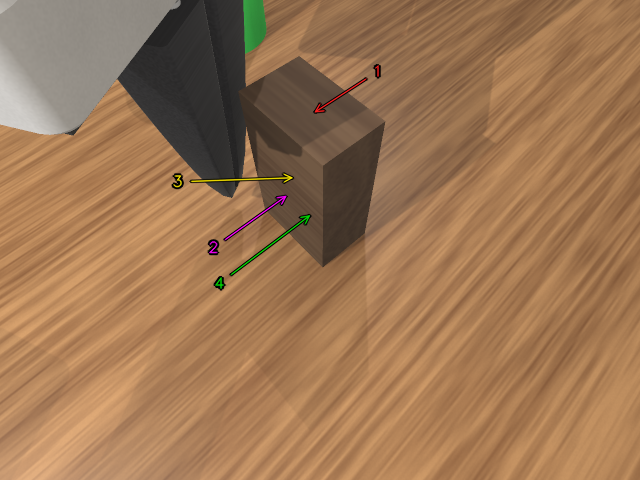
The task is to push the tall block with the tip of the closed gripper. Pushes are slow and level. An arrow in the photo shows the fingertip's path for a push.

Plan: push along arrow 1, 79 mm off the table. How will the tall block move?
It starts to tip over.
